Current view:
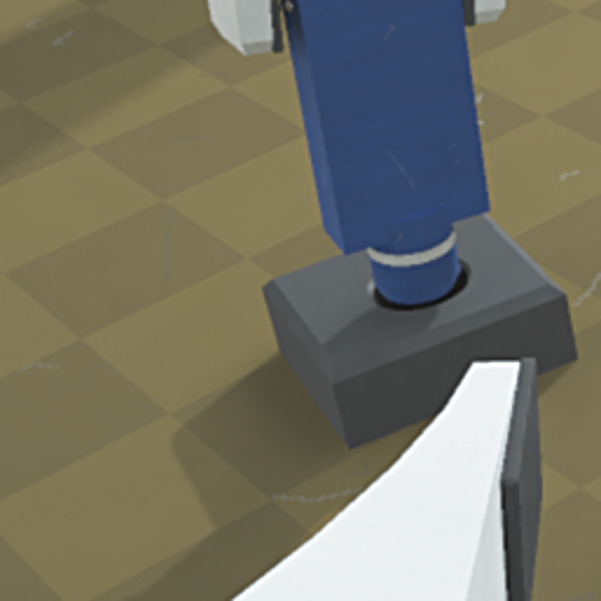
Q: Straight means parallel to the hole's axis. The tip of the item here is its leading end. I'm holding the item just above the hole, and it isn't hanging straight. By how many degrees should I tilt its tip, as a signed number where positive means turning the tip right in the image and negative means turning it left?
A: 3°
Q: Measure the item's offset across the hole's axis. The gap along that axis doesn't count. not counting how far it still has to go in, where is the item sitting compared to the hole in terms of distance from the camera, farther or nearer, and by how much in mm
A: nearer, 4.6 mm
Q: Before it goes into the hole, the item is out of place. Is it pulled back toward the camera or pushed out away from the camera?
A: Pulled back
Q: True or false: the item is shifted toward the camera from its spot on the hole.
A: True
